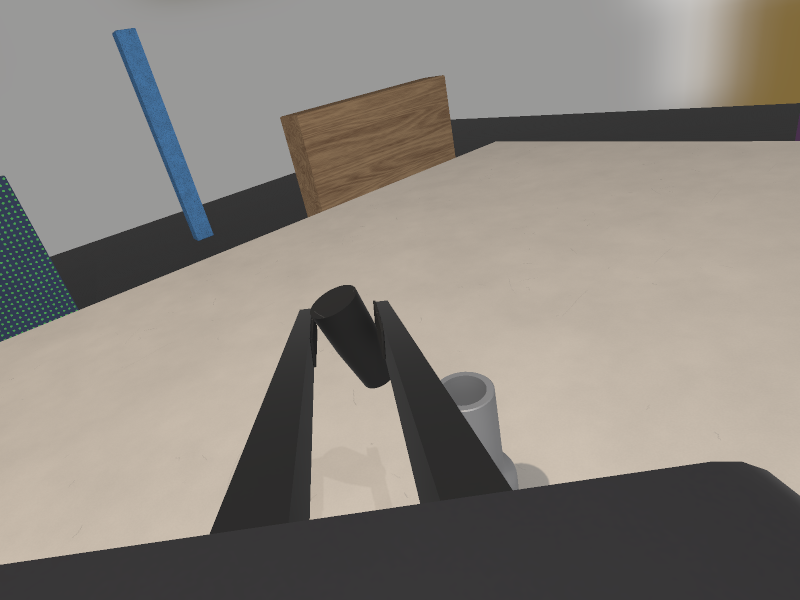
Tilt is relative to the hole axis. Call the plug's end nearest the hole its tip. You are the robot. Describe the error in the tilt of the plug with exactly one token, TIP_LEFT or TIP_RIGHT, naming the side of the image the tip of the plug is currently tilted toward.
TIP_RIGHT
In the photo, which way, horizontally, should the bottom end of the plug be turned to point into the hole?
Left
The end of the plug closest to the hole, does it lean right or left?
It leans right.
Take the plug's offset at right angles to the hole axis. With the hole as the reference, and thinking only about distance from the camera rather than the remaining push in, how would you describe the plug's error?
Further from the camera than the target
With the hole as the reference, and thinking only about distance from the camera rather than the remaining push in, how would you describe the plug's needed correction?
Closer to the camera
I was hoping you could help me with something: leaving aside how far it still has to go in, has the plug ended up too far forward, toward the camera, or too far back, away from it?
back
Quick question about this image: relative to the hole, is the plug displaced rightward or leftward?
It's displaced leftward.
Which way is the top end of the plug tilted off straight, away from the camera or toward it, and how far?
Toward the camera, 5 degrees
